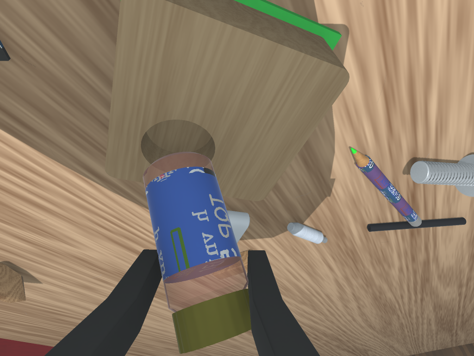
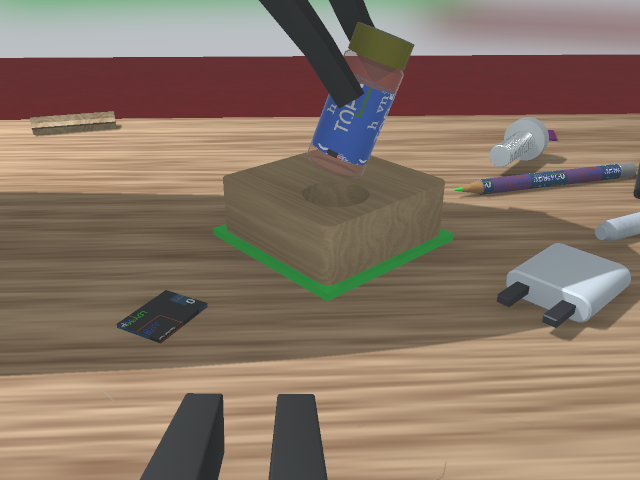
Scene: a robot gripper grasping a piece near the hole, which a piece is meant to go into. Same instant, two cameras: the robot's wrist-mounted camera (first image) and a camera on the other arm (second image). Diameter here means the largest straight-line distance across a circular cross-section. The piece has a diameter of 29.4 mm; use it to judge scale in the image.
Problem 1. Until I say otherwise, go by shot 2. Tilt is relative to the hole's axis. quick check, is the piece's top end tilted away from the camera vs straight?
yes
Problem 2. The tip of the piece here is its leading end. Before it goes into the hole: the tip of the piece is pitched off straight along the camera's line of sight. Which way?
Toward the lens
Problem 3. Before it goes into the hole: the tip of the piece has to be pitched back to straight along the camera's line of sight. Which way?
Away from the lens
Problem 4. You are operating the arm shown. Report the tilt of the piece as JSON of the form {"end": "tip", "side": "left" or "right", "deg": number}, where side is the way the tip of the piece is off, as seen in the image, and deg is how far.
{"end": "tip", "side": "left", "deg": 20}
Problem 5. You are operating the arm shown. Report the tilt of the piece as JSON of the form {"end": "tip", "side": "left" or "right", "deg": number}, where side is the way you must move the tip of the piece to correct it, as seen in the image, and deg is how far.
{"end": "tip", "side": "right", "deg": 20}
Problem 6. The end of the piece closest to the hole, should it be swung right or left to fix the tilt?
It should be swung right.
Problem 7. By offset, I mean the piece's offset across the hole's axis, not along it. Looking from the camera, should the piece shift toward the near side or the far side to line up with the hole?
Near side
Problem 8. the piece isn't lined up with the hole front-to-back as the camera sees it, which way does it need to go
forward, toward the camera
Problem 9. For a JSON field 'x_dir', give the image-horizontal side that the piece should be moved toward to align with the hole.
right
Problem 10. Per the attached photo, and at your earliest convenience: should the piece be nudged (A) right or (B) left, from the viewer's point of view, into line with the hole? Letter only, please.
A
